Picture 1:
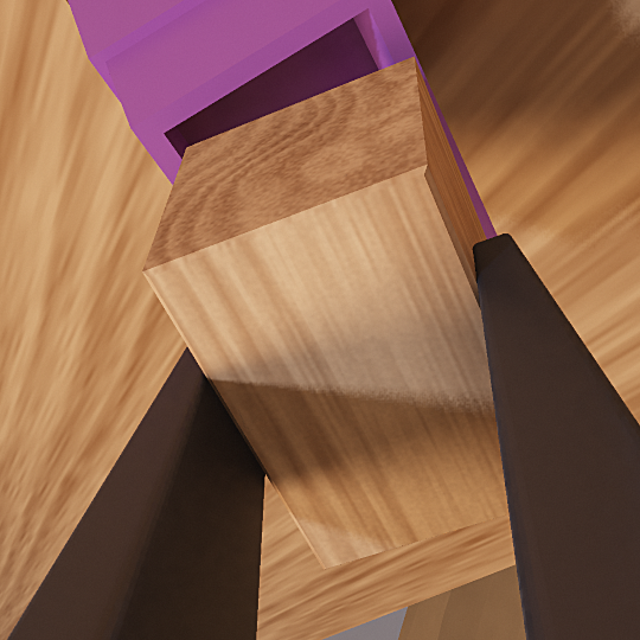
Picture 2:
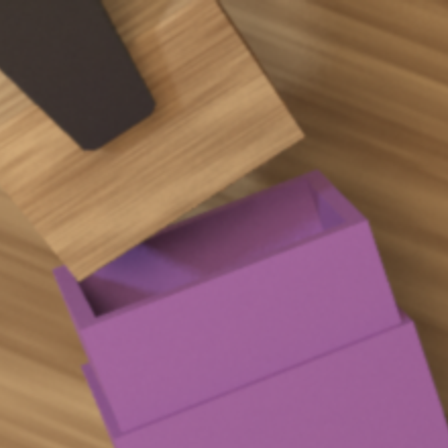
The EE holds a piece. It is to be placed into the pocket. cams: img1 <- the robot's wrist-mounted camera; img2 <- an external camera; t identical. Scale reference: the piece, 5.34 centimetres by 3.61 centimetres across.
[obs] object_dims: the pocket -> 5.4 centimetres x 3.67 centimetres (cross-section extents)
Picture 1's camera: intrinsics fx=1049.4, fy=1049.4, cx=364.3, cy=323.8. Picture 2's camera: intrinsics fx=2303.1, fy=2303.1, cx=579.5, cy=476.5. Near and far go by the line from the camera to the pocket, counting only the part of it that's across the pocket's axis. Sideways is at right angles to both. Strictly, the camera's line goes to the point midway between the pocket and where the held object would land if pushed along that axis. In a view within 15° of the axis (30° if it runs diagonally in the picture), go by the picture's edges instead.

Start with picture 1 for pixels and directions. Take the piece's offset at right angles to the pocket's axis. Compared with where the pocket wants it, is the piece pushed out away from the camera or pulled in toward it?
Pulled in
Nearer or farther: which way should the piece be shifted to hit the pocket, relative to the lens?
Farther
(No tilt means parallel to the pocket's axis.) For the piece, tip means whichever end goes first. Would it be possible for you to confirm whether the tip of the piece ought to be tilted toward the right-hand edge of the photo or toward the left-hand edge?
It ought to be tilted toward the left-hand edge.
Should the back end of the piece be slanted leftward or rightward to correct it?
It should be slanted rightward.
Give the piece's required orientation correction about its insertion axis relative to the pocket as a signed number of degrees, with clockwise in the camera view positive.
-3°
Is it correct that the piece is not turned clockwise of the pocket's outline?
No
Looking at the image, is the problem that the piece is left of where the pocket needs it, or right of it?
It's left of it.
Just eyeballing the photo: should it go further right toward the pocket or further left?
It should go further right.
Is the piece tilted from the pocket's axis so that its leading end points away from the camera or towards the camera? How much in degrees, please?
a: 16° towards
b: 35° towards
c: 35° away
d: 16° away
d
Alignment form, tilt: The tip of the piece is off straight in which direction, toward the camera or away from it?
The tip is off straight by 16° away from the camera.
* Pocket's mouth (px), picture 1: (337, 193)
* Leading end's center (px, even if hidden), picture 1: (368, 250)
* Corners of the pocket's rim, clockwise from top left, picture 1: (163, 133), (368, 7), (479, 241), (312, 342)
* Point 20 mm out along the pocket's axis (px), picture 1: (378, 259)
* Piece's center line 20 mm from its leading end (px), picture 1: (368, 319)
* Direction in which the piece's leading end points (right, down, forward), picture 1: [0.00, -0.54, 0.84]
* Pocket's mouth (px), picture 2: (205, 245)
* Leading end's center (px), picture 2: (171, 168)
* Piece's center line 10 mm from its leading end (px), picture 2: (146, 133)
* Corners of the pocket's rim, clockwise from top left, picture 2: (70, 268), (305, 179), (346, 222), (95, 318)
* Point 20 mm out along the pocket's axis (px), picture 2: (172, 157)
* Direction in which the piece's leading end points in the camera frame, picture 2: [0.39, 0.61, 0.68]
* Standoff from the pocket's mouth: 18.2 mm
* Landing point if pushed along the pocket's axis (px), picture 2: (201, 248)
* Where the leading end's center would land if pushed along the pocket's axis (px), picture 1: (331, 191)
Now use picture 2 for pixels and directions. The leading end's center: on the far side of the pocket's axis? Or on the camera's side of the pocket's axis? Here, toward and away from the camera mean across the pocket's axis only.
Camera's side
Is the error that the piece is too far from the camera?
No
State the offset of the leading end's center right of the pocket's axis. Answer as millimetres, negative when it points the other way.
-0.9
